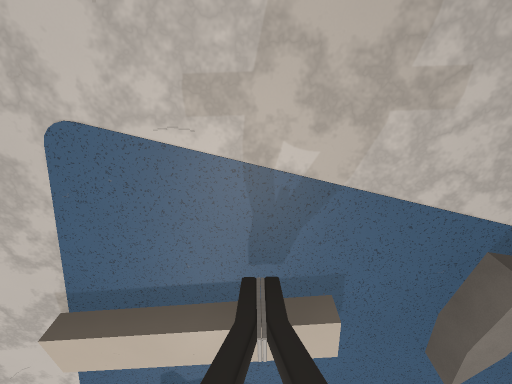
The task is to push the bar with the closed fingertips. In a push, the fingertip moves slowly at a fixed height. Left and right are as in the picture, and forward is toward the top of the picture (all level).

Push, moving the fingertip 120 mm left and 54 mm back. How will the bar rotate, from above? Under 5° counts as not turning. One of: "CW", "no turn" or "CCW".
CCW
